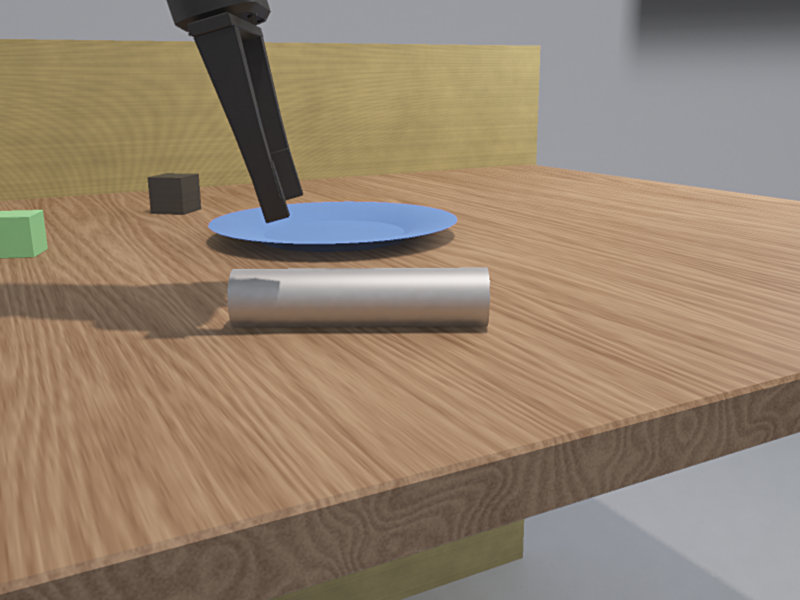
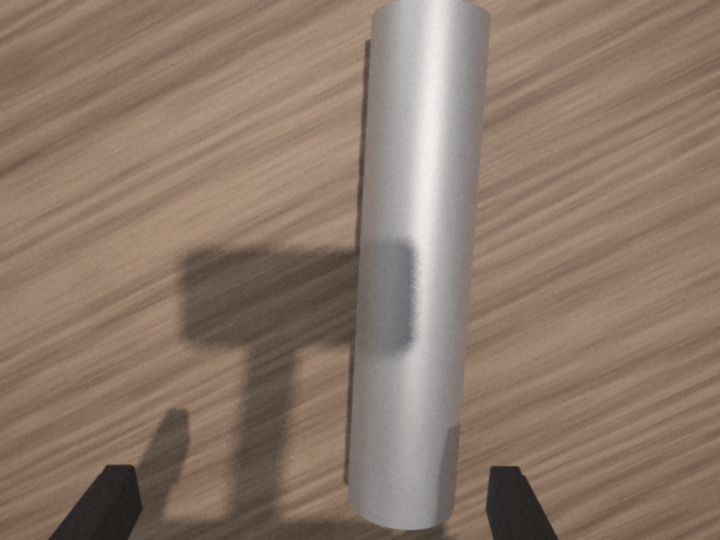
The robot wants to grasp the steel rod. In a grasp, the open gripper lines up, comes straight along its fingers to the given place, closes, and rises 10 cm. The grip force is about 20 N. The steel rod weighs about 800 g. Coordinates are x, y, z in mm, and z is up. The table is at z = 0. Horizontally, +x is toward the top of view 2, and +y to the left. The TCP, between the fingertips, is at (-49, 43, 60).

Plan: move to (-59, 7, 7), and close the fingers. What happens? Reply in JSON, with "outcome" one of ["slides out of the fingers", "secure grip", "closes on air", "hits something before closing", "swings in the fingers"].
{"outcome": "swings in the fingers"}

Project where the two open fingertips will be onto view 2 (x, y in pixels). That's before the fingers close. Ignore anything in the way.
(325, 430) and (561, 430)

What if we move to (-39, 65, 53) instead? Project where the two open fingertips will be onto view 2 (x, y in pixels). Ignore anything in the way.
(48, 427) and (377, 428)
